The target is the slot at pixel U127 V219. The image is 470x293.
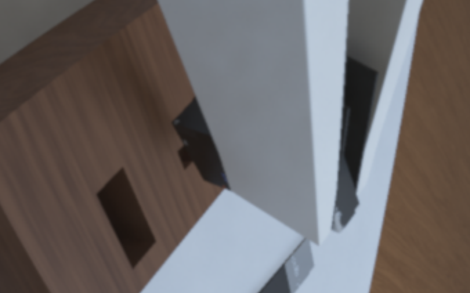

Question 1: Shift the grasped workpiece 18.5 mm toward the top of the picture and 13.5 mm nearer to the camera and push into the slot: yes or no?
No. That move goes the wrong way. Swing the grasped workpiece's tail end 13.3° toward the top of the picture and 7.8° further from the camera, pivoting on its tip. Roll it 12.3° clockwise, as seen from its tail end. Move the grasped workpiece 18.5 mm toward the bottom of the picture and 13.5 mm nearer to the camera. Then guide it straight in.
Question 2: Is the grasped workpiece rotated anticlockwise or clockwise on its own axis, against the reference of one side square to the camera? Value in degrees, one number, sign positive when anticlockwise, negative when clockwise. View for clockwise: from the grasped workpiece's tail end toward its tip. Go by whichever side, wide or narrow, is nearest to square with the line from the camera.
-32.9
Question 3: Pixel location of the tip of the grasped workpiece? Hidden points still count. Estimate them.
[196, 140]
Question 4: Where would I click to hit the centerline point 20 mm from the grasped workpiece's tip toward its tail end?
[262, 162]
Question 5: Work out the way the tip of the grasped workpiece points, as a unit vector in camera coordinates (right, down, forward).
[-0.76, -0.28, 0.58]
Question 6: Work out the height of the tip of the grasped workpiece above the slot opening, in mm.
7.7
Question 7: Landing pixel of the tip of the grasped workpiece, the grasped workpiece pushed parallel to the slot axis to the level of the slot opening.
[170, 139]
